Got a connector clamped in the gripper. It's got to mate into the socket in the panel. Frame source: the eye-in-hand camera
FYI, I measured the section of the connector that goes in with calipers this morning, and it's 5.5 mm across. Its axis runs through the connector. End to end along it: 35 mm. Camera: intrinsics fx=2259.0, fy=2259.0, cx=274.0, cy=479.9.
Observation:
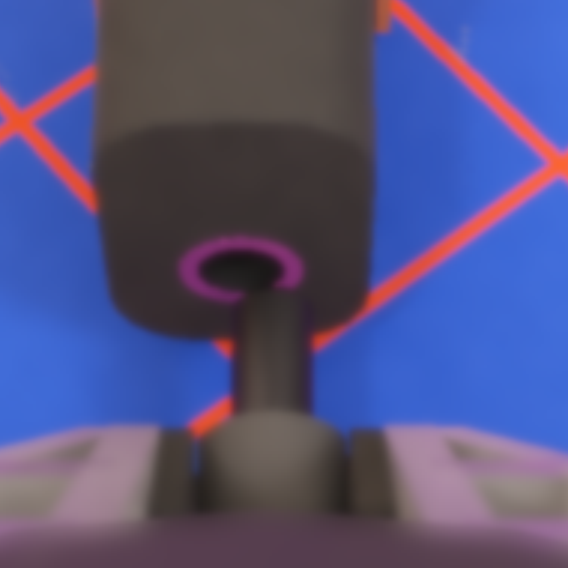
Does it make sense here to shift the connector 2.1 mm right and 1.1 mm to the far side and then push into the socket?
Not yet. That move goes the wrong way. Move the connector 2.1 mm left and 1.1 mm to the far side. Then guide it straight in.
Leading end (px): (272, 299)
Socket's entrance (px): (241, 270)
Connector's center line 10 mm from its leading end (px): (272, 432)
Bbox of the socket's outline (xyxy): [196, 247, 285, 293]
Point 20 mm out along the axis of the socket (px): (239, 538)
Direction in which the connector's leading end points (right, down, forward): [0.00, -0.90, 0.43]
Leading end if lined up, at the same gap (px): (241, 307)
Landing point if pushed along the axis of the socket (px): (272, 262)
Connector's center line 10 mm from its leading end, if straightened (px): (272, 432)
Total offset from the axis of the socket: 2.4 mm
